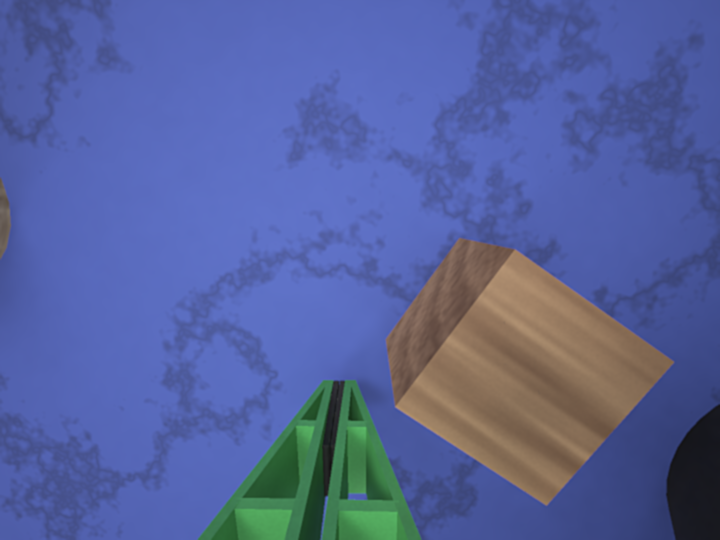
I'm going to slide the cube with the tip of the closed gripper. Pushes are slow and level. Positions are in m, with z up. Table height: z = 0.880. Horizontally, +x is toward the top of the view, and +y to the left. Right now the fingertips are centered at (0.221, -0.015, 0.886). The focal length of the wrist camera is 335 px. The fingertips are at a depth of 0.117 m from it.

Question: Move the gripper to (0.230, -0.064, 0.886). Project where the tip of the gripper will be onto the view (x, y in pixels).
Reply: (482, 377)

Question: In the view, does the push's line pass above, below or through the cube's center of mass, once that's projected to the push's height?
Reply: Below it

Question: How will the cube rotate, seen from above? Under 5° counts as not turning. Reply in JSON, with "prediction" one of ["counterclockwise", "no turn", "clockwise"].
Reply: {"prediction": "counterclockwise"}

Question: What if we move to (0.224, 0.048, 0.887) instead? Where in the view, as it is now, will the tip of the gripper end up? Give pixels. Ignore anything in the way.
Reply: (158, 393)

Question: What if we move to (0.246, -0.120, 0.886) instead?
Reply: (657, 334)
